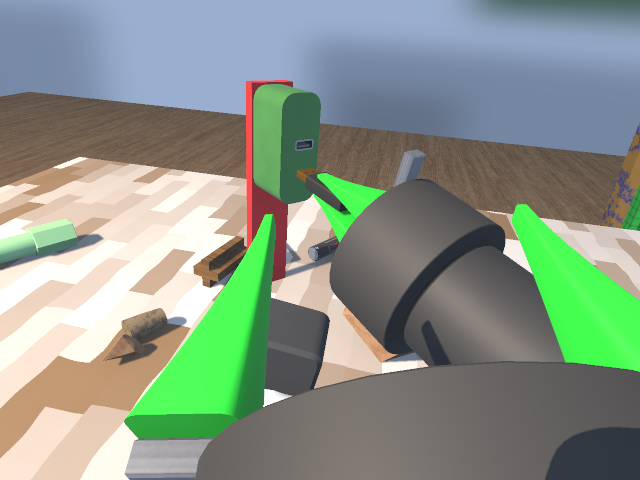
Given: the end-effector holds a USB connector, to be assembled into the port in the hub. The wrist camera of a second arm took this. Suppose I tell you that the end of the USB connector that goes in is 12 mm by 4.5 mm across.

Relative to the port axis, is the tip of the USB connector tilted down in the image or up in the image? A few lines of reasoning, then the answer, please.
Tip at (304,172)
20 mm back along its center line: (323,184)
If it were straight, that would be at (323,181)
The difference has a component of 2.9 px down in the image
At about 1.65 px/mm, that's 2.9 / 1.65 = 1.8 mm
Its back end leans asin(1.8 / 20) = 5° that way, so its tip points up in the image
Answer: Up
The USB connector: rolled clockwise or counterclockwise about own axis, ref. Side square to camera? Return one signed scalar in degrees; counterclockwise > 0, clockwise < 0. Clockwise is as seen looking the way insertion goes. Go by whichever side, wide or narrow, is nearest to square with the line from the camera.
35
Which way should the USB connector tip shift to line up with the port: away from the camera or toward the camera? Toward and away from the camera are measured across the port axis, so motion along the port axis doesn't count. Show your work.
Tip at (304,172), port at (304,144)
Gap along the axis ≈ 15.2 mm
Pushed straight in, it lands at (291,165)
Its miss has a component of 3.8 px toward the camera
Scale that way ≈ 1.19 px/mm
Offset = 3.8 / 1.19 = 3.2 mm
Answer: Away
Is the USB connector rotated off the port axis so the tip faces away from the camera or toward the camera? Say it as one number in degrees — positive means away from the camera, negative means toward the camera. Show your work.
If it were straight, the USB connector would be seen about 40° from end-on
It's seen about 44° from end-on
Its back end leans 44 - 40 = 4° away from the camera, so its tip points toward the camera
Answer: -4
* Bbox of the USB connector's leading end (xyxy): [296, 167, 312, 176]
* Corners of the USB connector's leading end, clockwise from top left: (296,170), (312,167), (311,173), (296,176)
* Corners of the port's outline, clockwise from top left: (296,142), (312,140), (311,147), (296,149)
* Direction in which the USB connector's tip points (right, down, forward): [-0.60, -0.49, 0.64]
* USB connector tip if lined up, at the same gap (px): (317,150)
